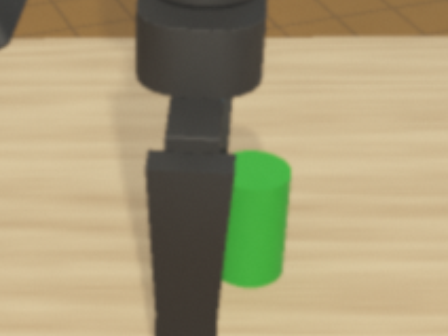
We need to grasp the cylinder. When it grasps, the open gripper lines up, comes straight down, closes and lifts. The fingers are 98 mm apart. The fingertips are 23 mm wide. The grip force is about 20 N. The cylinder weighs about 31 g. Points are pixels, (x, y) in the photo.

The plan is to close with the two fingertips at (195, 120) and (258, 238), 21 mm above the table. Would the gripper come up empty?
Yes.
